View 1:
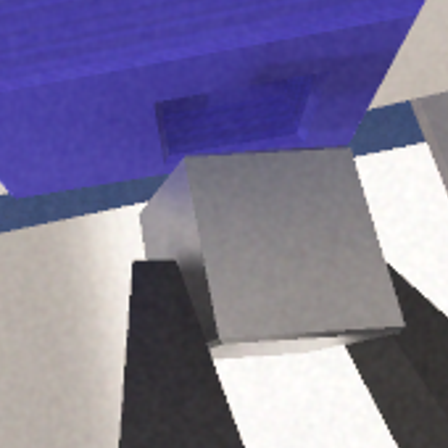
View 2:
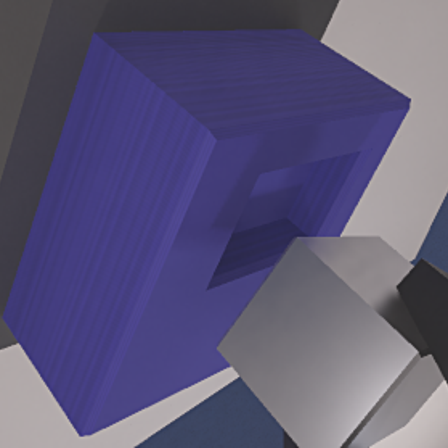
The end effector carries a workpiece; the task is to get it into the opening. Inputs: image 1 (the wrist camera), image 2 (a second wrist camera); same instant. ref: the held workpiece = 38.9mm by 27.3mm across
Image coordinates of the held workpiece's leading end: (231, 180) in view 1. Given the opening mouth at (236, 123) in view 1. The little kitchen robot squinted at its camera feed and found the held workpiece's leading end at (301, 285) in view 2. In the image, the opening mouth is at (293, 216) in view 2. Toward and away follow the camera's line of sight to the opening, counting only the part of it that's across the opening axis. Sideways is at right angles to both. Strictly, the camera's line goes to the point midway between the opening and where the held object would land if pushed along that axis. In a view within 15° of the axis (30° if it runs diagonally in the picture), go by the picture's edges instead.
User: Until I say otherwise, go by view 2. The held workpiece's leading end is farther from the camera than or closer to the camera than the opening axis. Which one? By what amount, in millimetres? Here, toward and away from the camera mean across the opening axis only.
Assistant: closer, 6 mm
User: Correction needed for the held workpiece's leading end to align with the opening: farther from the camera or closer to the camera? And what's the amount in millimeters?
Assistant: farther, 6 mm
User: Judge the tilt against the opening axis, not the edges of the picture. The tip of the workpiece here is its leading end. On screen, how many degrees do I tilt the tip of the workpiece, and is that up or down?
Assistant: 1.8°, down
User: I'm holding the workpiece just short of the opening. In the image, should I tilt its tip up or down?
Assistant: Down
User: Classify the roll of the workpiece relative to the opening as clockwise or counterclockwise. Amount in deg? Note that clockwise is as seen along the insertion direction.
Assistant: clockwise, 14.7°
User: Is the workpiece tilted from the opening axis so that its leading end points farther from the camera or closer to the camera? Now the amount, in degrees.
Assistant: closer, 1.3°
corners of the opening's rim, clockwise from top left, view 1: (162, 103), (320, 75), (298, 140), (170, 161)
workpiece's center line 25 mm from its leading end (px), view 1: (265, 330)
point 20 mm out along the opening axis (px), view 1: (264, 225)
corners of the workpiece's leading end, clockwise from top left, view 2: (293, 237), (372, 236), (306, 323), (218, 342)
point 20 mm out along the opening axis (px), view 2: (364, 277)
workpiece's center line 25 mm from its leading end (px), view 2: (399, 383)
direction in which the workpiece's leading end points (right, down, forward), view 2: [-0.58, -0.53, 0.62]
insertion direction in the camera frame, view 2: [-0.59, -0.50, 0.64]
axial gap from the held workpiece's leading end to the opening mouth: 14 mm
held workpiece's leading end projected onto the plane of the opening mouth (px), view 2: (255, 241)
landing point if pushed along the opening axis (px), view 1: (213, 110)
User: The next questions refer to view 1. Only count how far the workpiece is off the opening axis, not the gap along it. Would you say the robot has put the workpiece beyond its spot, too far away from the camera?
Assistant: No
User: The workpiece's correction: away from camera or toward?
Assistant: Away from the camera.
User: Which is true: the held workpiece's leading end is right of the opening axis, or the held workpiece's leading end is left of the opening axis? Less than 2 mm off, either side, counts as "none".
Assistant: left
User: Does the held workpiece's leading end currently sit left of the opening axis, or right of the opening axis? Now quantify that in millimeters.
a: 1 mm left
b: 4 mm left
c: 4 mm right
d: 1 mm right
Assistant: b
